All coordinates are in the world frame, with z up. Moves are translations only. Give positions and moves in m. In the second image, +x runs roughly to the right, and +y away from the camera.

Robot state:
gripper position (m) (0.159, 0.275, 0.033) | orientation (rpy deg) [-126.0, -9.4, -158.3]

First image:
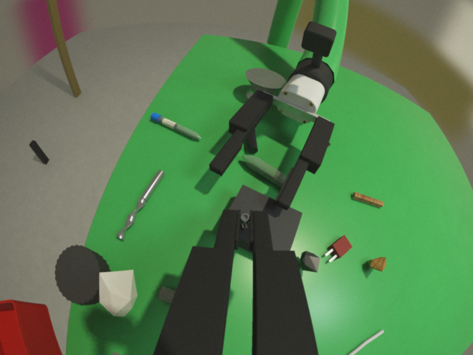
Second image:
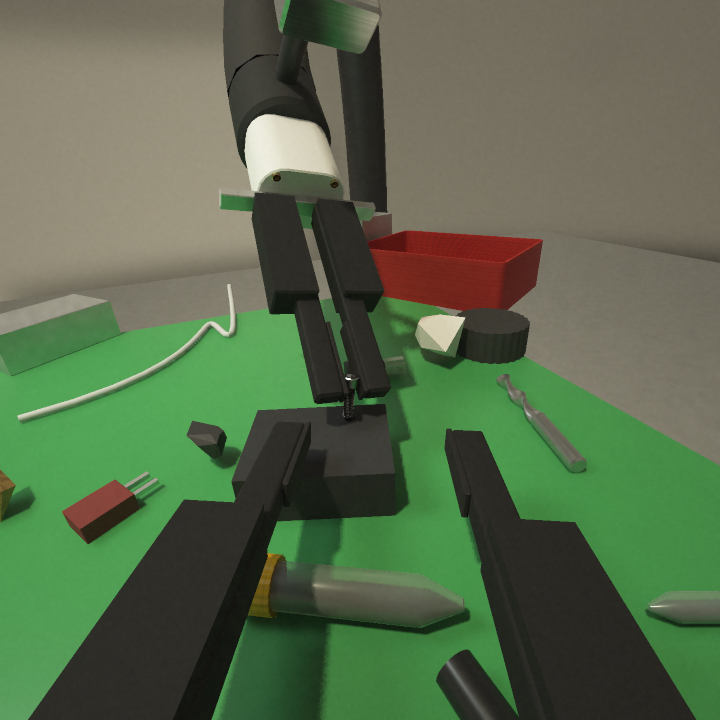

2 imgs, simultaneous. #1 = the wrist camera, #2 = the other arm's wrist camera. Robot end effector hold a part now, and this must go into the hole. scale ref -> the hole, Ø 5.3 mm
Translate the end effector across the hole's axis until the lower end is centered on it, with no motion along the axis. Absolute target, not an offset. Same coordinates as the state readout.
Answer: (0.160, 0.276, 0.033)
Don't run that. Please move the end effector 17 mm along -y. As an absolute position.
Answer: (0.159, 0.258, 0.033)
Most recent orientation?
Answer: [-126.0, -9.4, -158.3]
